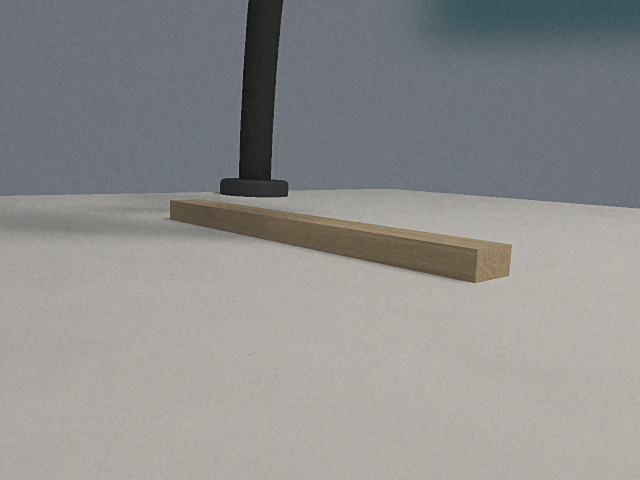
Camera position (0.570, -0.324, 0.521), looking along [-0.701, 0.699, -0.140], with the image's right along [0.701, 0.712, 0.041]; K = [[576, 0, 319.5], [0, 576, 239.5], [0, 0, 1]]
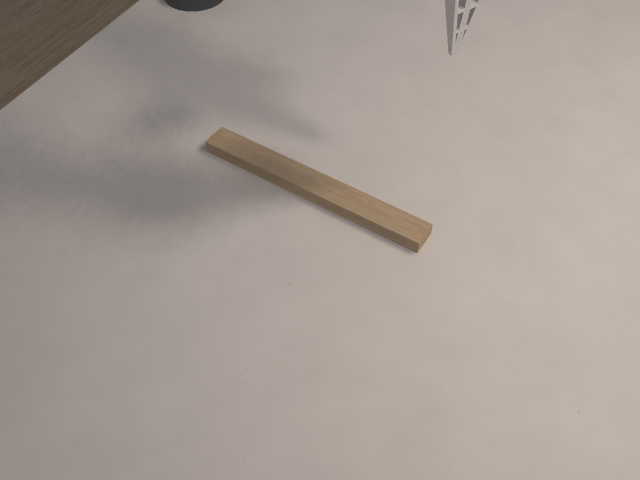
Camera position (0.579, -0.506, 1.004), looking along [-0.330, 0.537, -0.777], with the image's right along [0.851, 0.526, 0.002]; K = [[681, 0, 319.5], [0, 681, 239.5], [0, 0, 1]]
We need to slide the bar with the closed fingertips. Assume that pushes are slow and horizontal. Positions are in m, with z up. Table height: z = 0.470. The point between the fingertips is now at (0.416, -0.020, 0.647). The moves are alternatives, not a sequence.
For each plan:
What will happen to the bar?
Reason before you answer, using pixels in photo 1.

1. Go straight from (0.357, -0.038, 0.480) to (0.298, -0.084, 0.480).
Center of mass: (299, 229)
Path: (405, 230) to (285, 223)
Looking along the push, its line passes 0.006 m right of the center of mass.
The fingertip meets that side 50° from head-on, so it slides along it, and the force ends up near the center of mass.
Answer: It slides along with almost no turn.

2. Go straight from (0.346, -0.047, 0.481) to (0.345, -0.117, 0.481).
Center of mass: (299, 229)
Path: (382, 227) to (297, 234)
Looking along the push, its line passes 0.036 m left of the center of mass.
Pushing on the left turns it clockwise.
Answer: It slides, and turns clockwise by about 20° (seen from above).

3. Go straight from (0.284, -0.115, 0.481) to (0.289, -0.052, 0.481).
Center of mass: (299, 229)
Path: (232, 222) to (312, 218)
Looking along the push, its line passes 0.023 m left of the center of mass.
Pushing on the left turns it clockwise.
Answer: It slides, and turns clockwise by about 20° (seen from above).

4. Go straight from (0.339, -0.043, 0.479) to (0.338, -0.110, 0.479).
Center of mass: (299, 229)
Path: (378, 228) to (298, 234)
Looking along the push, its line passes 0.029 m left of the center of mass.
Pushing on the left turns it clockwise.
Answer: It slides, and turns clockwise by about 20° (seen from above).

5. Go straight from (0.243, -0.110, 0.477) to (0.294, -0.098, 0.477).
Center of mass: (299, 229)
Path: (201, 220) to (264, 228)
Looking along the push, its line passes 0.011 m right of the center of mass.
The fingertip meets that side 76° from head-on, so it slides along it, and the force ends up near the center of mass.
Answer: It slides along with almost no turn.
